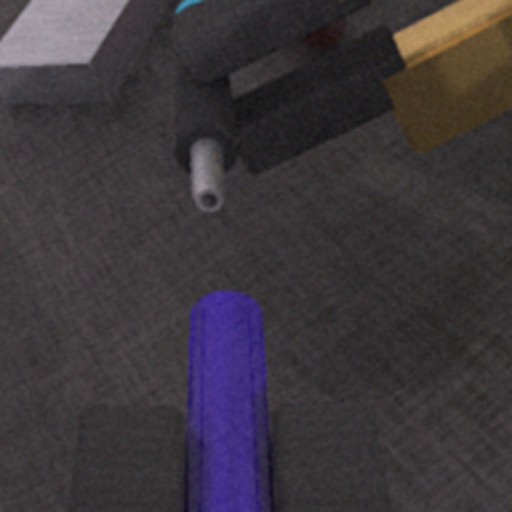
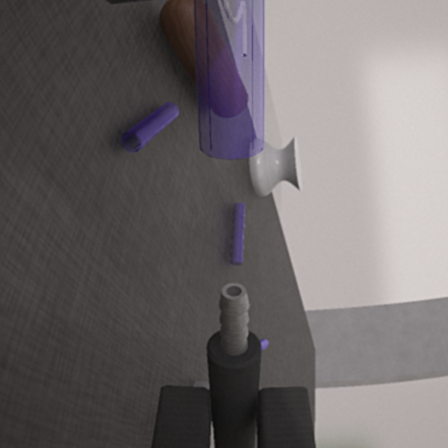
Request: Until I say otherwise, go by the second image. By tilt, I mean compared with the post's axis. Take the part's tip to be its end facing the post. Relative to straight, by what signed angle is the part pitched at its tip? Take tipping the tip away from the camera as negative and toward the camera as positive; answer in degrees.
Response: +3°
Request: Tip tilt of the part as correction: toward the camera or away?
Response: As correction, the tip should be tilted 3° away from the camera.
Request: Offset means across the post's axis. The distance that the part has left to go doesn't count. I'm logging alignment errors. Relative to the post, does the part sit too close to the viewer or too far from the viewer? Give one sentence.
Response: It sits too close to the viewer.
